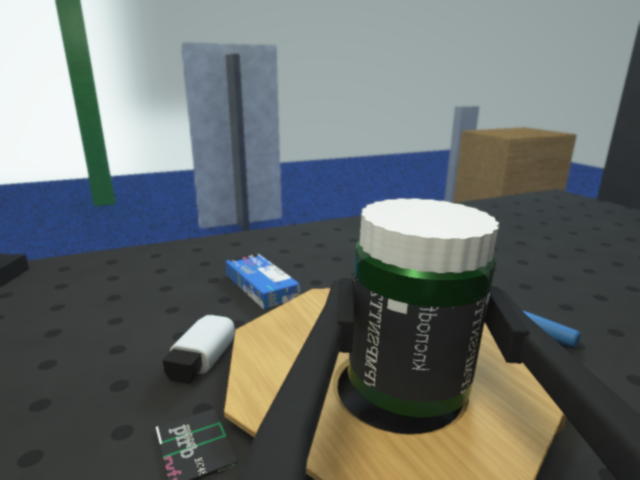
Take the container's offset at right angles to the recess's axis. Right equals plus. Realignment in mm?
-3.4 mm
